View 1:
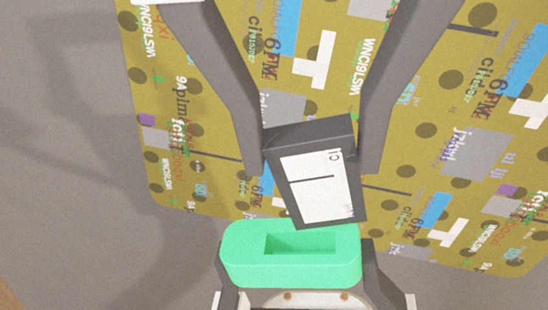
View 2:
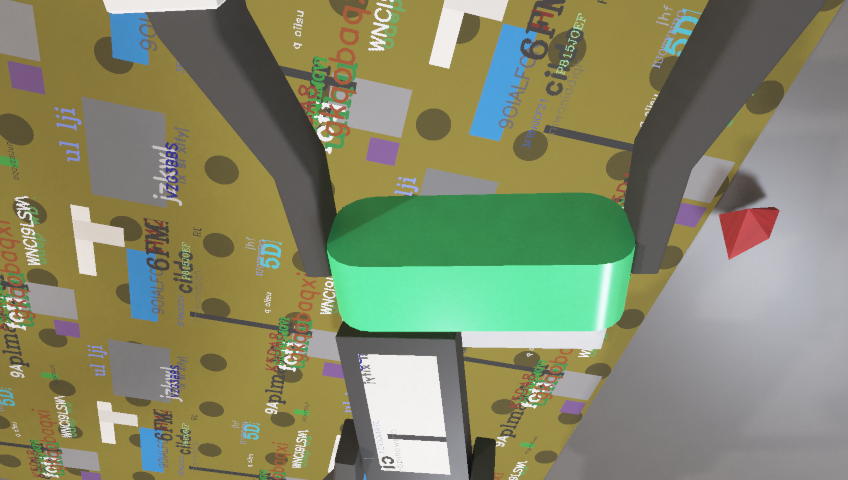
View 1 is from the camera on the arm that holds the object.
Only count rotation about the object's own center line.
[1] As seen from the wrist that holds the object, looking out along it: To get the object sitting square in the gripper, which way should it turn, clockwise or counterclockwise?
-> Clockwise
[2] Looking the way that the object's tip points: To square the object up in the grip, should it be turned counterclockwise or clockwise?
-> Clockwise
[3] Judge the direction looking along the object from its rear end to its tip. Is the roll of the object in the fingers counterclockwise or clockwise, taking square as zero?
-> Counterclockwise
